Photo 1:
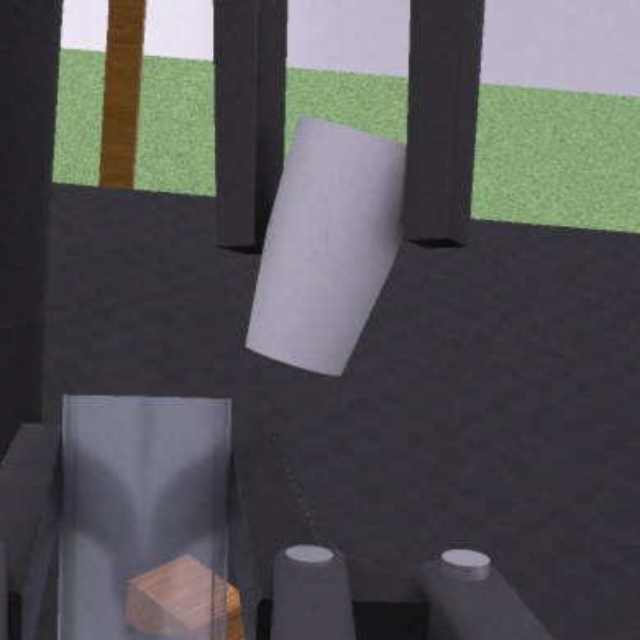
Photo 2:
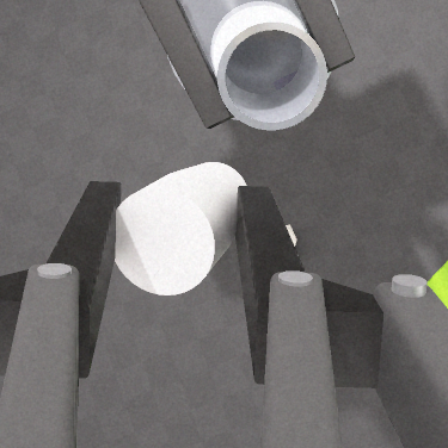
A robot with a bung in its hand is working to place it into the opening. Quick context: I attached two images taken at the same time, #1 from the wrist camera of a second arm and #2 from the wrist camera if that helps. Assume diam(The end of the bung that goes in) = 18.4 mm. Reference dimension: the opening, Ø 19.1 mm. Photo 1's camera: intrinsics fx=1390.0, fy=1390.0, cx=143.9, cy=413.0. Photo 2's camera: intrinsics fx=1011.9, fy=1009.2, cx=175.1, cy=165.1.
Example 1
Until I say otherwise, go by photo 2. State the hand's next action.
Swing the bung's rear end 17.8 degrees to the right, pivoting on its tip. Move the bung 11.5 mm to the right and 23.7 mm toward the top of the picture. Then push it straight in.
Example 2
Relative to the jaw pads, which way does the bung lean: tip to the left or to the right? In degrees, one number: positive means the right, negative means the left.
17.8
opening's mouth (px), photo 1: (147, 397)
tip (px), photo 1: (293, 360)
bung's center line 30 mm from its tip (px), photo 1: (357, 157)
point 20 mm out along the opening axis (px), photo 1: (151, 246)
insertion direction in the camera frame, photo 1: [-0.02, 1.00, 0.01]
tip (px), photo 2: (215, 196)
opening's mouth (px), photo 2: (272, 76)
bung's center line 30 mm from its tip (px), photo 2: (166, 237)
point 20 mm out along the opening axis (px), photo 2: (280, 94)
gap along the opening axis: 5.9 mm
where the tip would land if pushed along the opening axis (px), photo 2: (214, 188)
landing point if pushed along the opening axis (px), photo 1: (292, 401)
